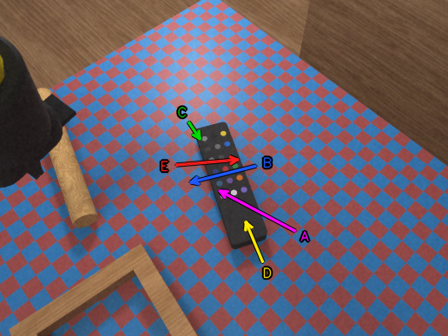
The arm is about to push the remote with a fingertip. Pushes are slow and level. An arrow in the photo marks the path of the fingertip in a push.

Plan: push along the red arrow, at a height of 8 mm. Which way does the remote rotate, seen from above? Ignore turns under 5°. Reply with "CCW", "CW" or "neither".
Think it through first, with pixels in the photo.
The push goes from (176, 164) to (237, 159).
In the photo, it goes mostly right.
The center of mass is at (228, 180).
The push's line passes above the center of mass.
Pushing right, above the center of mass, turns it clockwise.
Answer: CW
